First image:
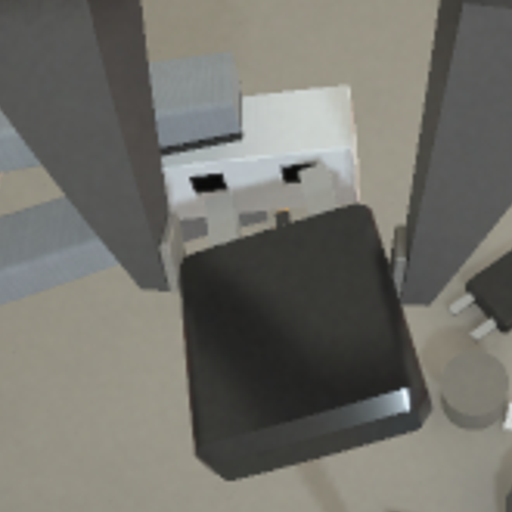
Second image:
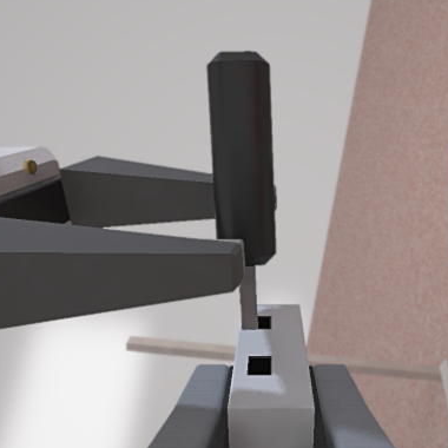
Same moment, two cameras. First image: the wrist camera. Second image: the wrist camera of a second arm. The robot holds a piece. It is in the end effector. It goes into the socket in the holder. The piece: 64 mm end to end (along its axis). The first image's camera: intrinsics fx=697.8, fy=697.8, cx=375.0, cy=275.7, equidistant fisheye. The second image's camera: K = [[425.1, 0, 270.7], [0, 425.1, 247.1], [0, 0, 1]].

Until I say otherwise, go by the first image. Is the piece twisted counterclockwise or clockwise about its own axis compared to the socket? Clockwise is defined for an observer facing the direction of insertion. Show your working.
Across its tip, its midline runs from (208, 204) to (327, 167)
Matched to the socket, that would run from (206, 200) to (328, 171)
So it's rolled about 6° counterclockwise
Answer: counterclockwise

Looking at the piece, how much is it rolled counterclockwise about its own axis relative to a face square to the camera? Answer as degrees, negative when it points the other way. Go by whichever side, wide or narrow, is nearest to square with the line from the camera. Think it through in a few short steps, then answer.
Across its tip, its midline runs from (208, 204) to (327, 167)
Square to the camera, that would run from (205, 197) to (329, 175)
So it's rolled about 10° counterclockwise
Answer: 10

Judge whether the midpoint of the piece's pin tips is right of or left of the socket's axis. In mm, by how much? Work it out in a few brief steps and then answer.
Tip at (267, 185), socket at (253, 178)
Gap along the axis ≈ 6.5 mm
Pushed straight in, it lands at (268, 165)
Its miss has a component of 14.0 px right
Scale that way ≈ 4.3 px/mm
Offset = 14.0 / 4.3 = 3.3 mm
Answer: 3.3 mm right

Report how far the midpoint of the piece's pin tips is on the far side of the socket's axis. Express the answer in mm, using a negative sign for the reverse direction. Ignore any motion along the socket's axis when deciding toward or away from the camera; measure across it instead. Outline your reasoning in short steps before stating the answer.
The first image: tip at (267, 185), socket at (253, 178)
The second image: tip at (247, 313), socket at (260, 342)
Let g be the gap along the axis, d the offset away from the first image's camera, and s the offset to the right in the first image
s ≈ 3.3 mm
In the first image it looks 1.5 mm out along the axis: 0.73 g + 0.69 d - 0.01 s = 1.5
In the second image it looks -3.6 mm across the axis (right is positive): 0.96 d + 0.28 s = -3.6
Solving: g = 6.6 mm, d = -4.7 mm
Answer: -4.7

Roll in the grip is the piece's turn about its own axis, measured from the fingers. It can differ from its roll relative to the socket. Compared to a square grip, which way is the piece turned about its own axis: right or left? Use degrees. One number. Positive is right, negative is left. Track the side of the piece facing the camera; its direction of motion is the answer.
-15

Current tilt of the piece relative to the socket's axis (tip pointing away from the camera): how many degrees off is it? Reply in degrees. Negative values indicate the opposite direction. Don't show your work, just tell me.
5

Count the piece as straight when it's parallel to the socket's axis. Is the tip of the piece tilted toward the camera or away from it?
away

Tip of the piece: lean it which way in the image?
Right

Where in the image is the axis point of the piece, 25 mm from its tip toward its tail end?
(282, 271)

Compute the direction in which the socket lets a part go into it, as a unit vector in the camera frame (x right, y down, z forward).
[-0.05, -0.81, 0.58]

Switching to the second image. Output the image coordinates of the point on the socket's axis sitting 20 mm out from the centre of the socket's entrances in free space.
(260, 274)

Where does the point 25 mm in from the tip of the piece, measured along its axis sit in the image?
(243, 224)

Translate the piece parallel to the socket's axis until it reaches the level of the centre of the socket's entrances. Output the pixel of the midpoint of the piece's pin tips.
(248, 333)

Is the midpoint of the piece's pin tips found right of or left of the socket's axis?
left

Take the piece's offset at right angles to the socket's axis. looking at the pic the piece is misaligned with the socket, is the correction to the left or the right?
to the right

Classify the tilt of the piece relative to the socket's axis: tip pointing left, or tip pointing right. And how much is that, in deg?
2° right

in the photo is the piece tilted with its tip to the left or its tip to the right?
right
